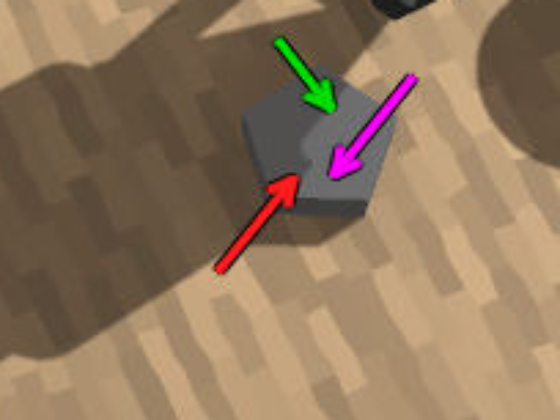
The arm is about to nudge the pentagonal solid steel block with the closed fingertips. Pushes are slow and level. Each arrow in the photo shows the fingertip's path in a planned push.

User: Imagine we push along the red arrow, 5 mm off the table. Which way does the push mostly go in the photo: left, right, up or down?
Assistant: up

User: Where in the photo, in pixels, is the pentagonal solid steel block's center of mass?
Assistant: [318, 146]

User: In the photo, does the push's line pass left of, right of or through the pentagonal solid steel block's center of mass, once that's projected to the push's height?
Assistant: Through it

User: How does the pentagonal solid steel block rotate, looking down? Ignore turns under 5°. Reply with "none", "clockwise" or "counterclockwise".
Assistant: none
